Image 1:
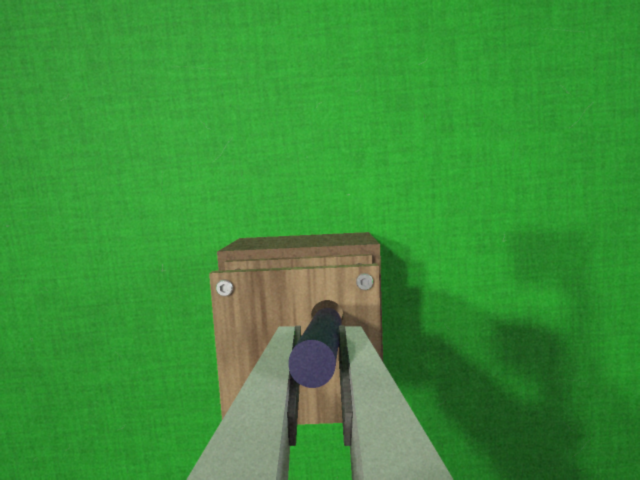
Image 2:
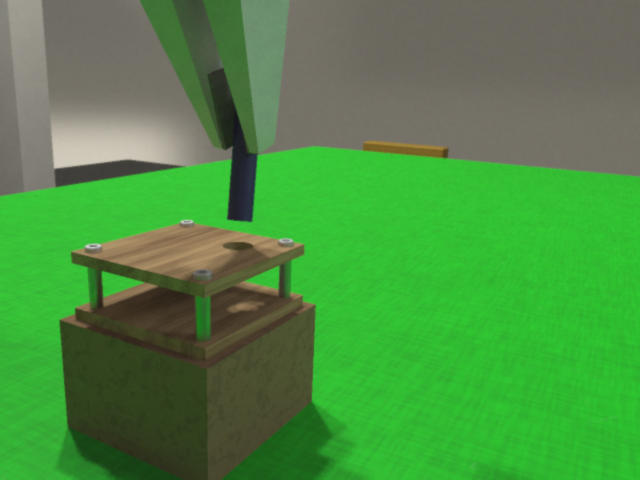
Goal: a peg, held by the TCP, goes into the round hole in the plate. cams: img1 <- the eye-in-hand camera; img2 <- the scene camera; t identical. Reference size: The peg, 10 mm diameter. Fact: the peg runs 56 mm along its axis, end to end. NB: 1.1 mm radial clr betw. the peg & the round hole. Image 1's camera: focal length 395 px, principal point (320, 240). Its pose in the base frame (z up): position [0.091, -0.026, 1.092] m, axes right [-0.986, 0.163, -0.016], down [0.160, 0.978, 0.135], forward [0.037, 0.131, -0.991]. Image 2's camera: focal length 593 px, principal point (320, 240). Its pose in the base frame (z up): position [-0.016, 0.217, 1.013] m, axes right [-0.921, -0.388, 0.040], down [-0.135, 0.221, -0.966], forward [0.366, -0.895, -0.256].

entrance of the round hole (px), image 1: (327, 315)
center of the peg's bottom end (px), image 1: (327, 322)
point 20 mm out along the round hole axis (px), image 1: (327, 335)
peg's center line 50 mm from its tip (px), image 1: (314, 357)
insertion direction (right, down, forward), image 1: [0.02, -0.14, 0.99]
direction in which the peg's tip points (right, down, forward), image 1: [0.08, 0.05, 1.00]
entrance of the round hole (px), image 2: (237, 245)
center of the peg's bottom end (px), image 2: (239, 220)
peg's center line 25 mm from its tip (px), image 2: (244, 156)
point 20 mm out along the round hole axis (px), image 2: (238, 195)
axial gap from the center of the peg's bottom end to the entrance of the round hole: 10 mm
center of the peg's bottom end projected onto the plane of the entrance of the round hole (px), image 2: (239, 245)
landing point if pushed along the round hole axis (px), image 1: (327, 312)

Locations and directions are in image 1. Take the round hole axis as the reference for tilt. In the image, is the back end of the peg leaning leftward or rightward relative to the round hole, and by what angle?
Leftward, 3°

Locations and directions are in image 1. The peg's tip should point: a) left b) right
a

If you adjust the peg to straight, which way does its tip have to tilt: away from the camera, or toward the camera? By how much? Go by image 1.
Toward the camera, 11 degrees

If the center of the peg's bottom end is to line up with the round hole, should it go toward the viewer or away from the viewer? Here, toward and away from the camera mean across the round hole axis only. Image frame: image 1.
away

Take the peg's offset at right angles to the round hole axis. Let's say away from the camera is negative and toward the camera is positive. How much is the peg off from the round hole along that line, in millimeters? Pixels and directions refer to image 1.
+1 mm

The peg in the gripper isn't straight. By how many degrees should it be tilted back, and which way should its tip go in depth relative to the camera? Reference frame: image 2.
10°, tip away from the camera

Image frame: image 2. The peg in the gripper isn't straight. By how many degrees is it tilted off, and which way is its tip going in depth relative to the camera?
10°, tip toward the camera
